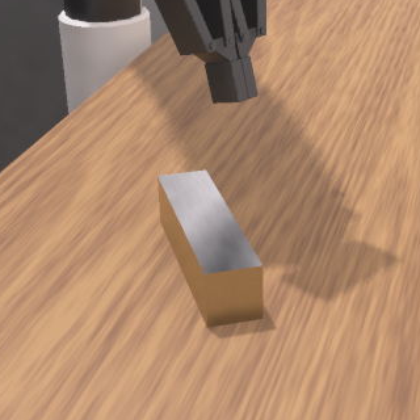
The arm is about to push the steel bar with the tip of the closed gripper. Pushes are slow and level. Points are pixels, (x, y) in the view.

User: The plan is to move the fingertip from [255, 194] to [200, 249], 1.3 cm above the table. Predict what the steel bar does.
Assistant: It slides, and turns counterclockwise by about 30° (seen from above).
